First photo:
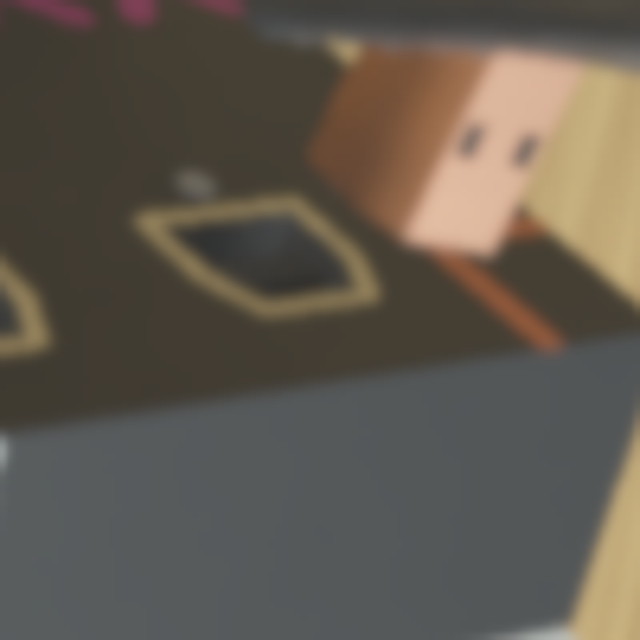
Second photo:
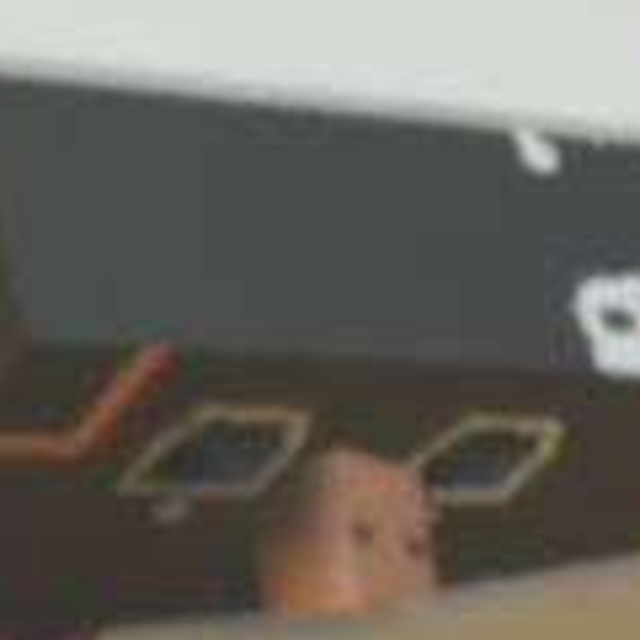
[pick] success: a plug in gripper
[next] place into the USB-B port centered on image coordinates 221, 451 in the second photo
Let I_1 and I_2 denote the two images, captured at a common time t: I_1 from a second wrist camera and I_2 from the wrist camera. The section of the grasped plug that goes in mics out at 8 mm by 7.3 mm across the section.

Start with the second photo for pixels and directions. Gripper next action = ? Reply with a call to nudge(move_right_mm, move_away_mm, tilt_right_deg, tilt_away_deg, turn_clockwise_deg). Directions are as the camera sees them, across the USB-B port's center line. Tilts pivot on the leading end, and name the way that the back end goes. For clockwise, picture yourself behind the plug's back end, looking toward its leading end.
nudge(-6.3, 6.8, 9, 8, -4)
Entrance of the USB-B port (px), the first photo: [268, 257]
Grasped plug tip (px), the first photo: [405, 211]
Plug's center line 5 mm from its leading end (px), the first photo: [449, 120]
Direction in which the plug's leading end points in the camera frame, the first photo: [-0.43, 0.88, 0.22]
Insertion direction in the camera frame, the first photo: [-0.28, 0.90, 0.35]
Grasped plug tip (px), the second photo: [342, 489]
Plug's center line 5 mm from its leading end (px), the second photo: [352, 561]
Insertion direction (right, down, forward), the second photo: [-0.28, -0.90, 0.35]
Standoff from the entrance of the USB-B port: 8.1 mm
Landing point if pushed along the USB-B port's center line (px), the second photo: [305, 371]
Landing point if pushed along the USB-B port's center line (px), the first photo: [361, 356]
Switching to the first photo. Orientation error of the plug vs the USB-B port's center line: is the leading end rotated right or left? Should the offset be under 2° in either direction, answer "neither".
Left
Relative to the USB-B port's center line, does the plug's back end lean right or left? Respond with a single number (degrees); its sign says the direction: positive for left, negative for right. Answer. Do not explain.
-9
